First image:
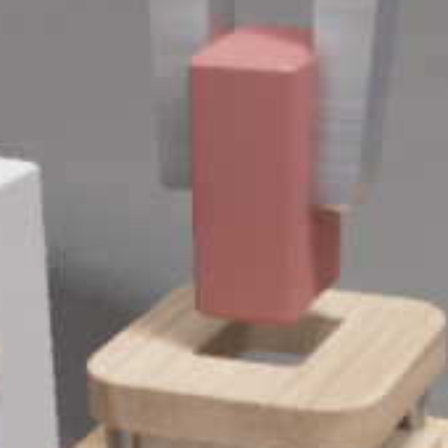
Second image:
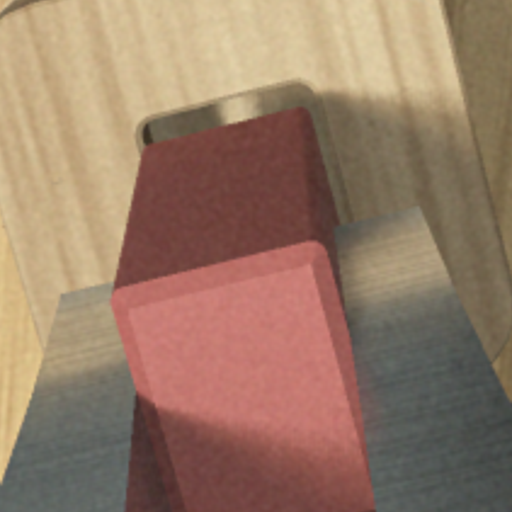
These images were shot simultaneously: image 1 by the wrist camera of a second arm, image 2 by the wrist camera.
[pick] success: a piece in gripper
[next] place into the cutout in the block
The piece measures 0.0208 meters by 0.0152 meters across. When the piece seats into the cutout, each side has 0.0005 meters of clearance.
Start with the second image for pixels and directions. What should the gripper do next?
It's lined up and straight, so push it straight in.
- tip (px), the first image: (269, 300)
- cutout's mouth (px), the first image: (269, 334)
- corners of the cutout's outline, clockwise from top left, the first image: (190, 353), (245, 303), (346, 315), (296, 366)
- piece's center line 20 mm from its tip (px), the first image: (267, 161)
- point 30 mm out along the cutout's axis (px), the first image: (268, 126)
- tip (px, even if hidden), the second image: (253, 231)
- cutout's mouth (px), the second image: (254, 214)
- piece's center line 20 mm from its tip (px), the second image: (253, 318)
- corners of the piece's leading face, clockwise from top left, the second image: (154, 151), (298, 115), (351, 310), (209, 344)
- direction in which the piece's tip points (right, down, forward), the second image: [0.03, -0.20, 0.98]
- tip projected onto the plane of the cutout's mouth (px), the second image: (253, 212)
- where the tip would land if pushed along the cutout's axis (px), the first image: (269, 334)
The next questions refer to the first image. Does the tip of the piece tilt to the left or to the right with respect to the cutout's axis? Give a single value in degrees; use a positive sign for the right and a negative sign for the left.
0
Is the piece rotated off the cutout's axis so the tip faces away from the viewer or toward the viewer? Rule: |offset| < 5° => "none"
none
